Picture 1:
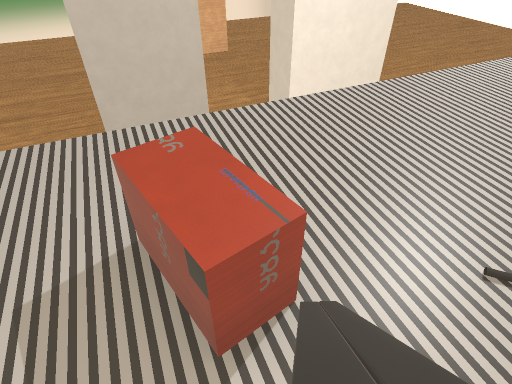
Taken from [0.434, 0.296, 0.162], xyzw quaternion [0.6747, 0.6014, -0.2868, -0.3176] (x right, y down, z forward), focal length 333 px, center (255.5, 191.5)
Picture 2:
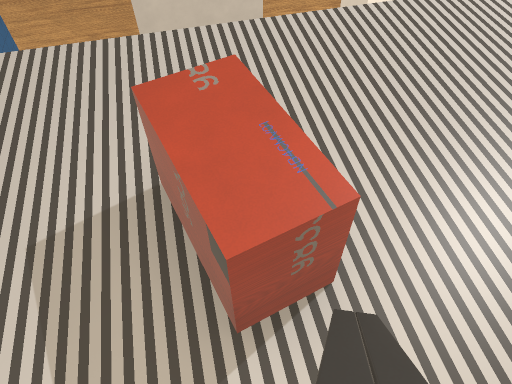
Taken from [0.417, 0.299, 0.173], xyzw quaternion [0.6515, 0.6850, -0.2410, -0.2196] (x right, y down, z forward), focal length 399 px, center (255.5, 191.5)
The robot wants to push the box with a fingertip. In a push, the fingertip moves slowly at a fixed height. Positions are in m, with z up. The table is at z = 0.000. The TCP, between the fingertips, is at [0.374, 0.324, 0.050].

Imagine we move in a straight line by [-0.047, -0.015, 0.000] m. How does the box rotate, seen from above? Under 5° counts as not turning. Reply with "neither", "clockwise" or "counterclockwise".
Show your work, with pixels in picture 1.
The push goes from [317, 320] to [260, 230].
In picture 1, it goes mostly up.
The center of mass is at [205, 228]. Projected to the push's height, it's at [201, 205].
The push's line passes right of the center of mass.
Pushing up, right of the center of mass, turns it counterclockwise.
Answer: counterclockwise
